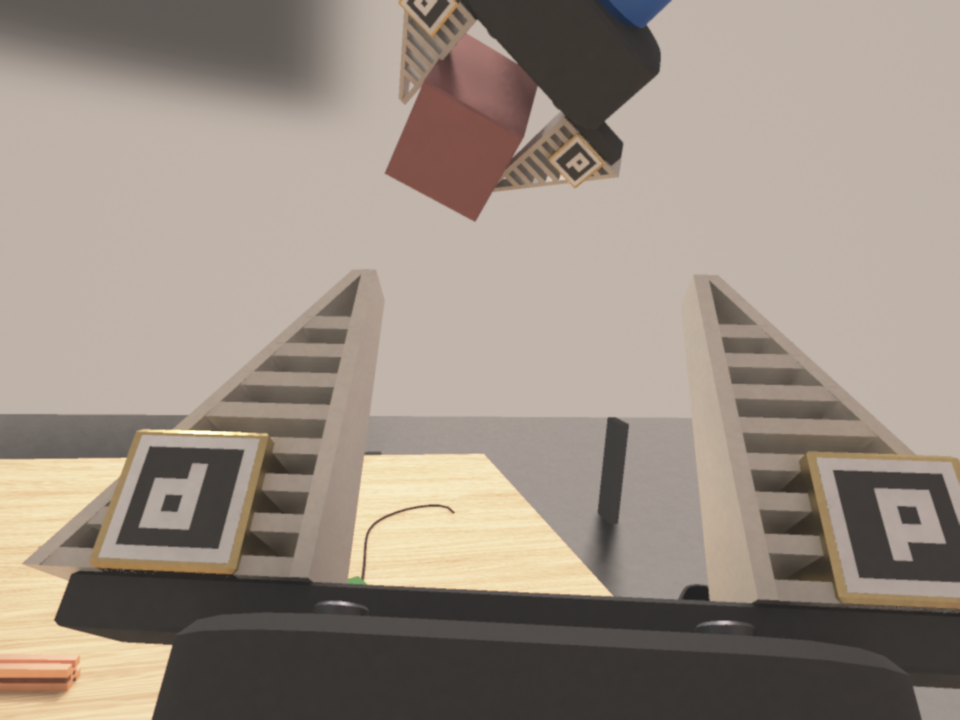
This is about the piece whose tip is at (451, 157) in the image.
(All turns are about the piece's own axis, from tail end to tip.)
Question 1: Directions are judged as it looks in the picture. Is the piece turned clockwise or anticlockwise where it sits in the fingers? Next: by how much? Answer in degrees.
16° anticlockwise

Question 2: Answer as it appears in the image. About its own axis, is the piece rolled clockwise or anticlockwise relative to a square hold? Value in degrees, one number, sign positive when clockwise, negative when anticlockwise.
-16

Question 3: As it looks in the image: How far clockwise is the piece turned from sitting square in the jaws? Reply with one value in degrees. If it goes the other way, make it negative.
-16
